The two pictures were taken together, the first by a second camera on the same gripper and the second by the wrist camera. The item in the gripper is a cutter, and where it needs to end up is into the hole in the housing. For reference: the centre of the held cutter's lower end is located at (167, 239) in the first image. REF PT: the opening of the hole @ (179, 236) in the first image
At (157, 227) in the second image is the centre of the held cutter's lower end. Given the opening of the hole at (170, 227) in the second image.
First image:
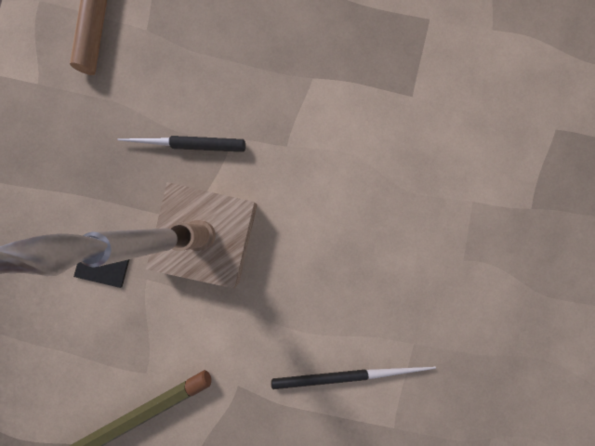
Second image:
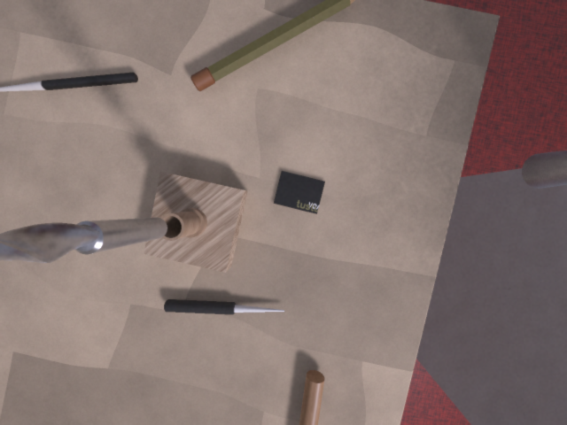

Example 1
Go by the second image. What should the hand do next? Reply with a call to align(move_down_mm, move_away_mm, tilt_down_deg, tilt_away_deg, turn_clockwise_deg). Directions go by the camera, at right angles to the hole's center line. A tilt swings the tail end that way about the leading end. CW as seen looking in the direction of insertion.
align(0.8, 0.2, 2, 2, 0)

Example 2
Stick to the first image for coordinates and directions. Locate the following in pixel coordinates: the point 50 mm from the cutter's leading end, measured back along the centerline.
(69, 252)

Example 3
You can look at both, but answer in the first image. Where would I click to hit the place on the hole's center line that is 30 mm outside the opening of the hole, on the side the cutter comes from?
(146, 238)

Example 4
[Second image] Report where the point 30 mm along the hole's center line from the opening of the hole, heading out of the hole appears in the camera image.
(135, 234)

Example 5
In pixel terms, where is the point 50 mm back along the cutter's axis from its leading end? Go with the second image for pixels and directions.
(63, 240)

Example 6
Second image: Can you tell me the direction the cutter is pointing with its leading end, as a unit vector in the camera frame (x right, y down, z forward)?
[-0.01, -0.01, 1.00]

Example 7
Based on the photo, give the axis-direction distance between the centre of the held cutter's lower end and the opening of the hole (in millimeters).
13 mm

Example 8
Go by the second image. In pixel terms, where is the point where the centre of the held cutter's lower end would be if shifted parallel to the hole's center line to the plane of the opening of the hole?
(170, 225)

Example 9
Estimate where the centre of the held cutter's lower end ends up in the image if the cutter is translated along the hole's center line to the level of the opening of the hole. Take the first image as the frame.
(179, 238)
